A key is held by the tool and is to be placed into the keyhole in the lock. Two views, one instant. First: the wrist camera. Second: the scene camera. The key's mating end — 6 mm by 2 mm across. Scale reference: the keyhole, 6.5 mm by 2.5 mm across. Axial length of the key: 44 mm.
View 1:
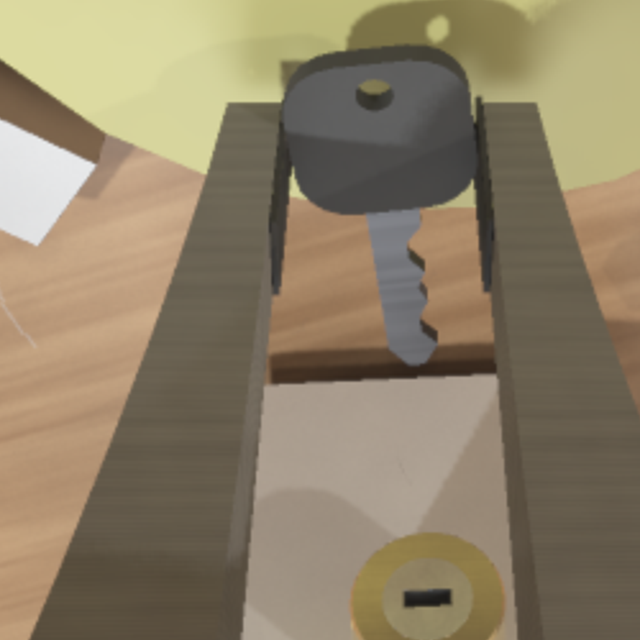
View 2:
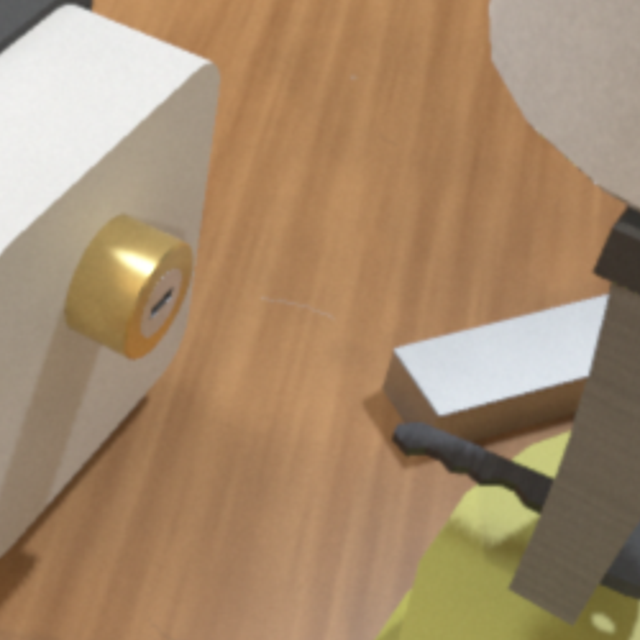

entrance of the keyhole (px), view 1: [427, 598]
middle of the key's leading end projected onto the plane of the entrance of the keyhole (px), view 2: [160, 315]
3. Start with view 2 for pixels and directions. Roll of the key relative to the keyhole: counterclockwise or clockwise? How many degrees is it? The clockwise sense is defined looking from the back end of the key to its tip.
0 degrees
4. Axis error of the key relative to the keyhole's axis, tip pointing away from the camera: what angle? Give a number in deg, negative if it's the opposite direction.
-3
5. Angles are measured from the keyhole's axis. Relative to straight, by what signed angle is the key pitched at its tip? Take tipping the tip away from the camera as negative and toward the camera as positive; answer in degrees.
+3°
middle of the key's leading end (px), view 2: [394, 431]
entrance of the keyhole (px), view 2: [161, 302]
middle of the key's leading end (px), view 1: [417, 357]
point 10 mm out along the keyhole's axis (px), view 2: [215, 329]
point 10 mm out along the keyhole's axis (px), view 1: [425, 549]
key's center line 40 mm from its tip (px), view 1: [374, 86]
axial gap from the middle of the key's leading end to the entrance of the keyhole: 0.041 m
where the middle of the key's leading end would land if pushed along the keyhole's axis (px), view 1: [425, 578]
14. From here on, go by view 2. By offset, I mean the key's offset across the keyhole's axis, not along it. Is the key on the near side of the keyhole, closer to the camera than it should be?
No
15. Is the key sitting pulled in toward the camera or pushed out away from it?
Pushed out away from the camera, 2 mm.
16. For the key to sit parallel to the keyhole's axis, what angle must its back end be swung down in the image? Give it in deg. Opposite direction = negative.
3
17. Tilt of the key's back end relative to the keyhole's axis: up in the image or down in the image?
up
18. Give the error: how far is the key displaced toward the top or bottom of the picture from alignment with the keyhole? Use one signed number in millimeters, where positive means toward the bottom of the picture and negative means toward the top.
+2 mm
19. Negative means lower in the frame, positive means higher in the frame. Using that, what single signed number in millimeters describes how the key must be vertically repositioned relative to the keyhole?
+2 mm
